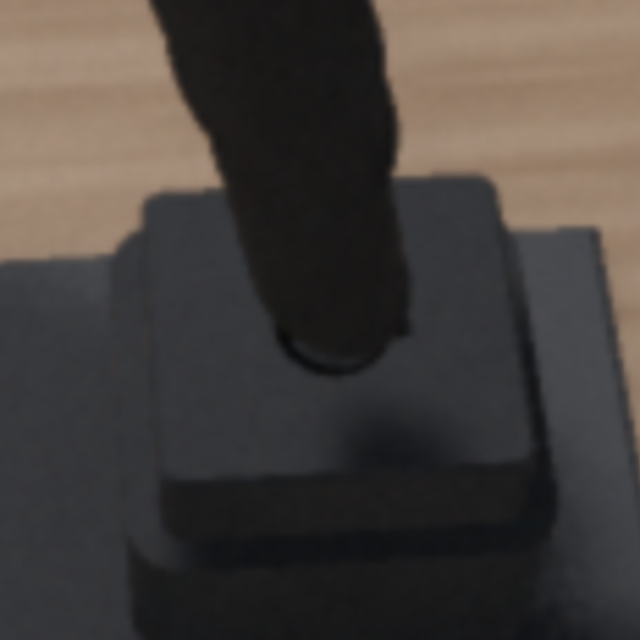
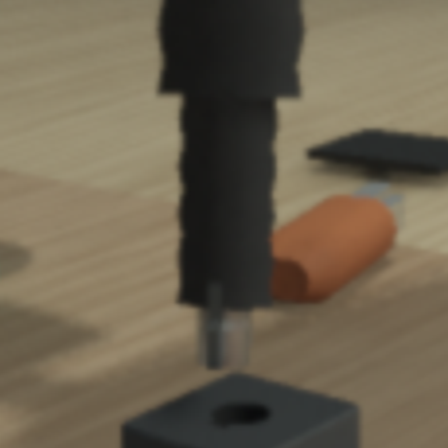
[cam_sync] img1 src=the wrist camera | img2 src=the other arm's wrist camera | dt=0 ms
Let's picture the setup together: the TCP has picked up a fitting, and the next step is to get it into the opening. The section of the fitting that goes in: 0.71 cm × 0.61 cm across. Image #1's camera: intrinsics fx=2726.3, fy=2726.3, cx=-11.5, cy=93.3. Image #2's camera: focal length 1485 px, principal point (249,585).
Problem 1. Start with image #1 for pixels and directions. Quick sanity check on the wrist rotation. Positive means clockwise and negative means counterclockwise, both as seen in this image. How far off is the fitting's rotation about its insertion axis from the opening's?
-24°

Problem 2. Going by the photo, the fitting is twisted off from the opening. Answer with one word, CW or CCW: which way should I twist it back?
CW

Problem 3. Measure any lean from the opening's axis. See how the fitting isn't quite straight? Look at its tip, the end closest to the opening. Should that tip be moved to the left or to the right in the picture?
Left

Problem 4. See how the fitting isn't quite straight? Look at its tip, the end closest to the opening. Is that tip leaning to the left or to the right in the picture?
Right

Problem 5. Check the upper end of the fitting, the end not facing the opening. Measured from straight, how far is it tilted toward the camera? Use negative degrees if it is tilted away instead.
5°

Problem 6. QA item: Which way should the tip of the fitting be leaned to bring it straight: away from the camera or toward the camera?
The tip should be leaned 5° toward the camera.

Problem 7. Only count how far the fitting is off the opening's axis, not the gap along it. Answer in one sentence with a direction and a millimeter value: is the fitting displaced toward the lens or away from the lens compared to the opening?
It is displaced 2.5 mm toward the lens.

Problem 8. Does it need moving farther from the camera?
Yes.

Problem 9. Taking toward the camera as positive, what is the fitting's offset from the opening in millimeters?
2.5 mm
